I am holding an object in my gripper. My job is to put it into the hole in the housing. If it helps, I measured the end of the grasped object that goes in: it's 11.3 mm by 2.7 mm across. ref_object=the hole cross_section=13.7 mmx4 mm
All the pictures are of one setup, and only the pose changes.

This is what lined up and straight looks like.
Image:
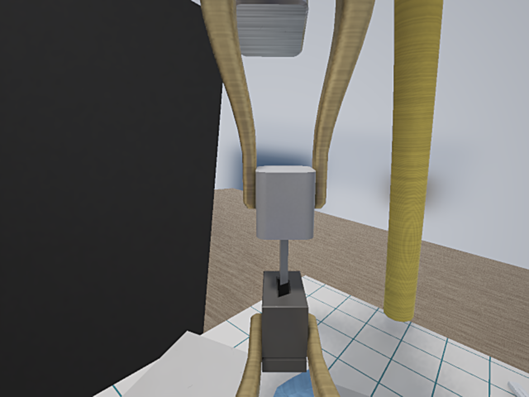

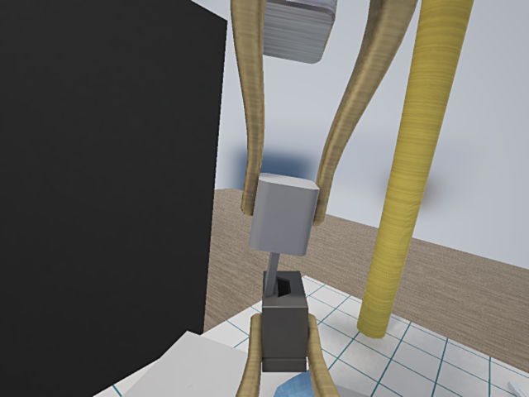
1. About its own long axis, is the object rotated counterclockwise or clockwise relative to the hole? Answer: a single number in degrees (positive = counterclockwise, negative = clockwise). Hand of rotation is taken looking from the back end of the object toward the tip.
0
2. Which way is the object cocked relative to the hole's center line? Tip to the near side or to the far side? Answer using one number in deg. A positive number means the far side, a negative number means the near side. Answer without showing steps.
0
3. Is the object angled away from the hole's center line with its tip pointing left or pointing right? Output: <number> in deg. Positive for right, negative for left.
-9
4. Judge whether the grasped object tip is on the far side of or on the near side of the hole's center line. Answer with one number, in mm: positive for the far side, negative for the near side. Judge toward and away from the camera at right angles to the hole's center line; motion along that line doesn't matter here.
-2.7
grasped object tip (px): [268, 288]
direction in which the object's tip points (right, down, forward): [-0.16, 0.96, 0.23]

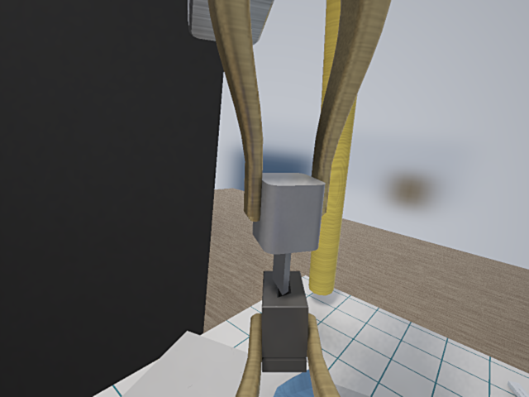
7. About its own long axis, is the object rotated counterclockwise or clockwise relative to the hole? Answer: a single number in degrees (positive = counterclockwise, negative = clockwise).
18
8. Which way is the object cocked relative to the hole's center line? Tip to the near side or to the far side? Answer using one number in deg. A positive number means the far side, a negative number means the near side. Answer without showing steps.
3
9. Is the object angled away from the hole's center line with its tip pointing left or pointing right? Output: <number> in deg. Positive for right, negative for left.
-3
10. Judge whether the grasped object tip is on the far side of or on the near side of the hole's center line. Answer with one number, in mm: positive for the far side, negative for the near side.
-1.7
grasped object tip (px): [280, 286]
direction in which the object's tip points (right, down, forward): [-0.05, 0.96, 0.27]

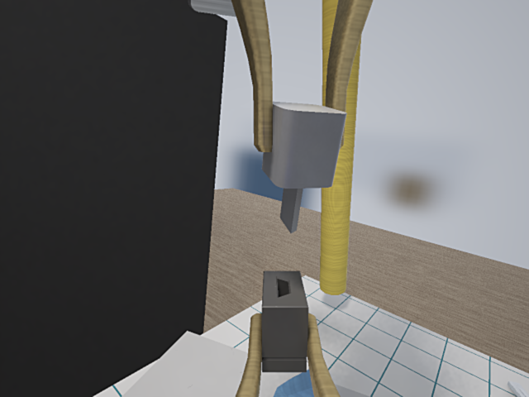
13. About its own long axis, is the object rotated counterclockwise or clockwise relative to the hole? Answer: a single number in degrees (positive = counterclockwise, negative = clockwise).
18
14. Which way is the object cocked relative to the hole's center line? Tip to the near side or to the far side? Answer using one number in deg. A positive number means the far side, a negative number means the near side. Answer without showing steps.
12
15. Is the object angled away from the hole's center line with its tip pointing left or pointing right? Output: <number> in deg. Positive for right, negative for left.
-6
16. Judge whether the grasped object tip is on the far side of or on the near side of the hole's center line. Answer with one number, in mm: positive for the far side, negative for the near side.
0.2
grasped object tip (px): [288, 225]
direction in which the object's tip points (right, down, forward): [-0.09, 0.90, 0.42]

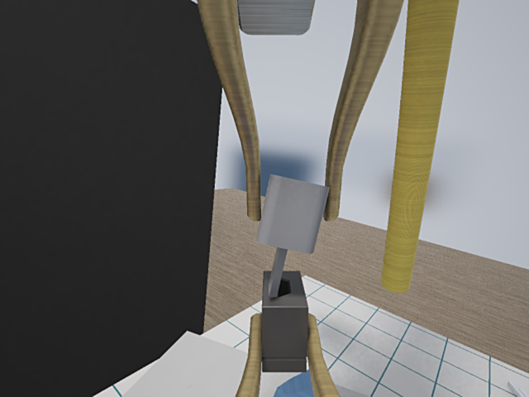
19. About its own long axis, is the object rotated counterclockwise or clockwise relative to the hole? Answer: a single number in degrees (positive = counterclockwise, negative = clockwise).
0
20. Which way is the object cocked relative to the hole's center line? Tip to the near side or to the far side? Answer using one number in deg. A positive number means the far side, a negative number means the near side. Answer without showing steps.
-8
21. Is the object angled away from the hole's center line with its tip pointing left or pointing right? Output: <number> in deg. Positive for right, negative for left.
-12
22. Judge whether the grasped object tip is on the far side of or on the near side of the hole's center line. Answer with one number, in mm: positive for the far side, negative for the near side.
-5.3
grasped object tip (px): [272, 291]
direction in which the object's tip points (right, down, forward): [-0.22, 0.97, 0.09]

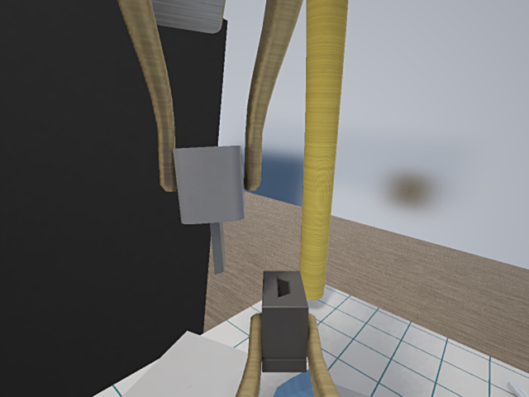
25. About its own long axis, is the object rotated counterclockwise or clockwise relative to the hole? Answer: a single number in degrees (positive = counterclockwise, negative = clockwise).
4
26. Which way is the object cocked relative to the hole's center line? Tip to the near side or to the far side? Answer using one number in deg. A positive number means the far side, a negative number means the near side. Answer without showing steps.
-1
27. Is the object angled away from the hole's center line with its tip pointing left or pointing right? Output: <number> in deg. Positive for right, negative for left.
3
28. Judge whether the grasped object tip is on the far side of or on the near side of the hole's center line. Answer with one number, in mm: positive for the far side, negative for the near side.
-5.5
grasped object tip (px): [220, 267]
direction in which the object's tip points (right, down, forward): [0.05, 0.98, 0.20]

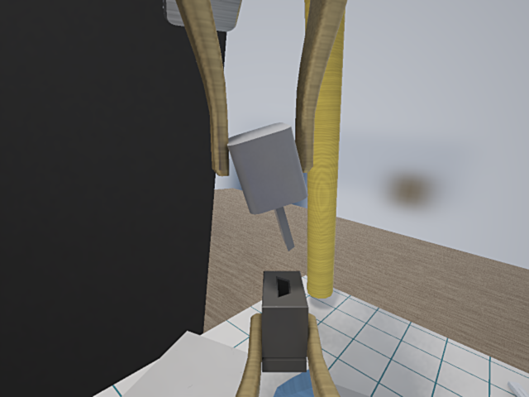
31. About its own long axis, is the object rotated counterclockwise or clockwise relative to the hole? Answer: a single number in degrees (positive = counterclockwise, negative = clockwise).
8
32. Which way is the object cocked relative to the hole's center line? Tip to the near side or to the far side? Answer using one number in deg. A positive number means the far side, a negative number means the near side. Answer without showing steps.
10
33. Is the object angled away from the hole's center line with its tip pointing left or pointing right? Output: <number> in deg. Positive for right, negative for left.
15
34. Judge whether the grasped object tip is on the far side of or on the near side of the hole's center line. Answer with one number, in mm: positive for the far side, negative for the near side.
-0.2
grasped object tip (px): [288, 242]
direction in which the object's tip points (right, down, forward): [0.27, 0.89, 0.36]

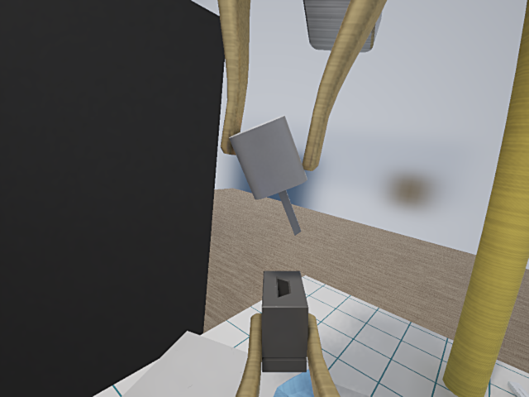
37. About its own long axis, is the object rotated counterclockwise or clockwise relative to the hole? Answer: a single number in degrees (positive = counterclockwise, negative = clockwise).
1
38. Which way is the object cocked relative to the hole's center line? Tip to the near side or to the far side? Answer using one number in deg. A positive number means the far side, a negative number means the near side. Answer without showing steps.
6
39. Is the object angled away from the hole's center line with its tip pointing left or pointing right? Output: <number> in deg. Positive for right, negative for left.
21
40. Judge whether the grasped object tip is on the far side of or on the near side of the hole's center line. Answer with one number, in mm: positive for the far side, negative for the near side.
6.4
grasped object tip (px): [296, 228]
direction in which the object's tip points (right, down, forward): [0.36, 0.89, 0.28]
